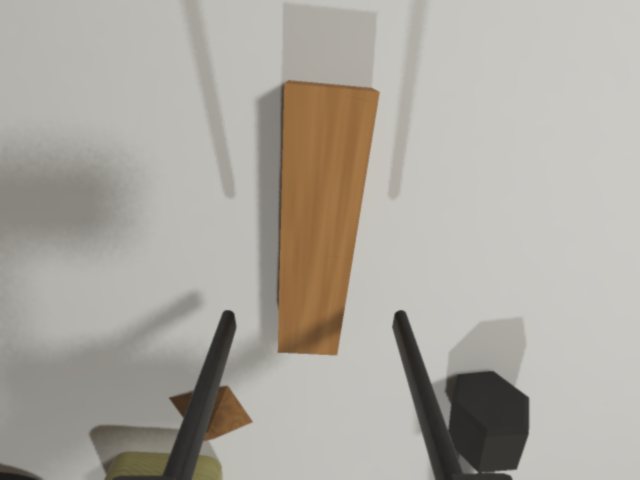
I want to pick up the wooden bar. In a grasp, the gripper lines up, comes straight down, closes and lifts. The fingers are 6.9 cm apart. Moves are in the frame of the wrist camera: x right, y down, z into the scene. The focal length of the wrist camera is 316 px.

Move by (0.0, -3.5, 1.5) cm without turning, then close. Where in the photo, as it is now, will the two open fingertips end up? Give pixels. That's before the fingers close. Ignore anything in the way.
(245, 238) and (386, 239)

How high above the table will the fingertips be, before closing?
0.6 cm

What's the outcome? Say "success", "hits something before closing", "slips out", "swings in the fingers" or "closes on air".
success
